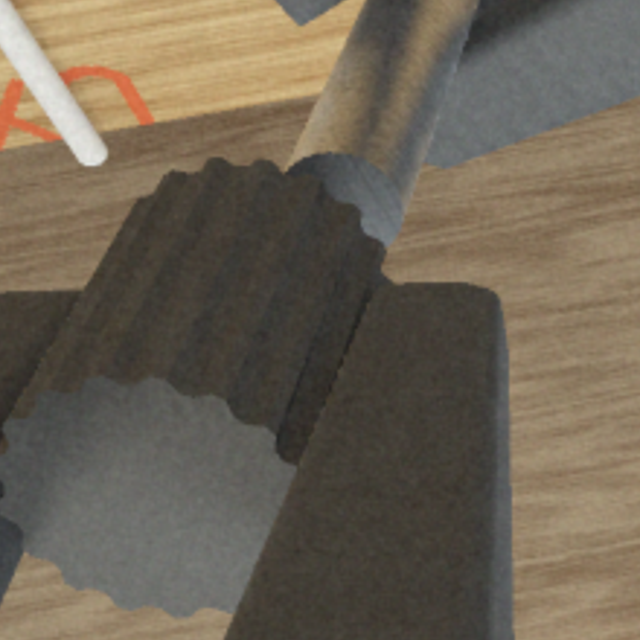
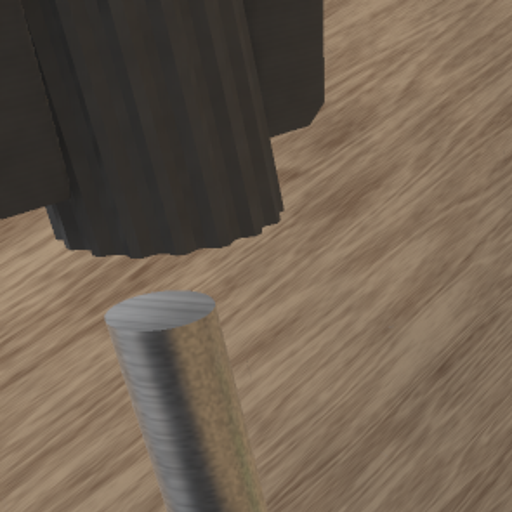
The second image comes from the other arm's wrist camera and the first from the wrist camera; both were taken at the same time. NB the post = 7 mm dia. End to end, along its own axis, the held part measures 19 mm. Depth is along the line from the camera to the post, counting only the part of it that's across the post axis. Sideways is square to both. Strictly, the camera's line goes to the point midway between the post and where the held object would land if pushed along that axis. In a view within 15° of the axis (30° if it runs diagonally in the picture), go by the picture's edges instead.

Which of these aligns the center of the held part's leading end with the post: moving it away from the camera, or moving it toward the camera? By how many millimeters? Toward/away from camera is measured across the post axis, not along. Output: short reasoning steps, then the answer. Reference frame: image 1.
Image 1: leading end at (259, 273), post at (340, 206)
Image 2: leading end at (172, 220), post at (160, 310)
Let g be the gap along the axis, d the offset away from image 1's camera, and s the offset to the right in image 1
s ≈ -2.6 mm
In image 1 it looks 5.0 mm out along the axis: 0.56 g + 0.83 d + 0.02 s = 5.0
In image 2 it looks 5.4 mm out along the axis: 0.94 g + 0.34 d - 0.03 s = 5.4
Solving: g = 4.6 mm, d = 3.0 mm
=> Toward, 3.0 mm
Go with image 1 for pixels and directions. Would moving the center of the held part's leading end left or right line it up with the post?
Right
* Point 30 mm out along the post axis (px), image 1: (189, 576)
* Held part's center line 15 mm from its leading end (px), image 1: (180, 447)
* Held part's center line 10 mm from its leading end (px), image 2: (127, 52)
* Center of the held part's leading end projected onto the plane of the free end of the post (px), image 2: (190, 288)
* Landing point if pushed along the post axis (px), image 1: (279, 227)
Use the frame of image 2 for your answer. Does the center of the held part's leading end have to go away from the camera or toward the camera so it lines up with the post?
Toward
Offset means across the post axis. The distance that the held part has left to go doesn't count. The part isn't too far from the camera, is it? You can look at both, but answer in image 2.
Yes, it is.
